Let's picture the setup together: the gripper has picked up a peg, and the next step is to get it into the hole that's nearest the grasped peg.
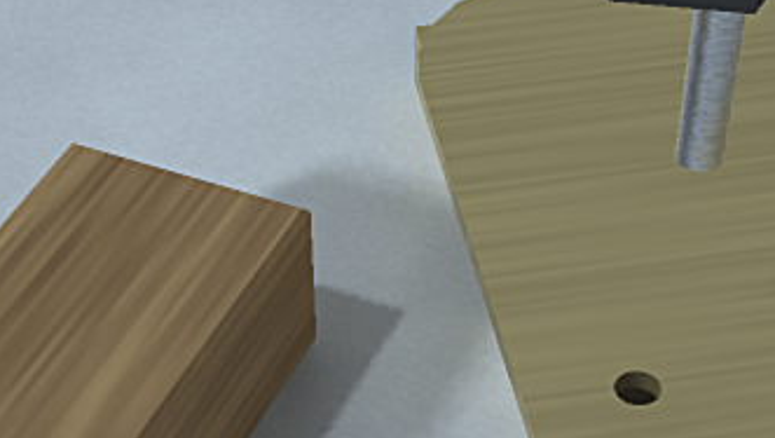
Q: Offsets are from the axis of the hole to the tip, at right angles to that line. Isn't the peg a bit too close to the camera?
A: No
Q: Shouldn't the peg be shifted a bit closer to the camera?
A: Yes
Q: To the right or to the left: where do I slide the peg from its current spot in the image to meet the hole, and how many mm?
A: To the left, 3 mm
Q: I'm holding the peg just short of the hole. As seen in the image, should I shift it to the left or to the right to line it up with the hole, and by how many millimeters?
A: To the left, 3 mm
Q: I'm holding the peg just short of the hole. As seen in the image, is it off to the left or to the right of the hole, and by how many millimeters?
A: To the right, 3 mm
